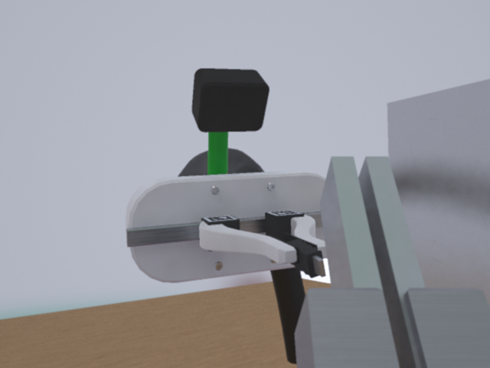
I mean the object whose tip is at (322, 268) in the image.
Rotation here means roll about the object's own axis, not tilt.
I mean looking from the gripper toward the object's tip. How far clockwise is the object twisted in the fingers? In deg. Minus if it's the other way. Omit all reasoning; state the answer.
10
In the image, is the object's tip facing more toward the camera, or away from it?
Toward
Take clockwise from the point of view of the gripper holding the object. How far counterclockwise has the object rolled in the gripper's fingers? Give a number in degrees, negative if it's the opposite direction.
-10
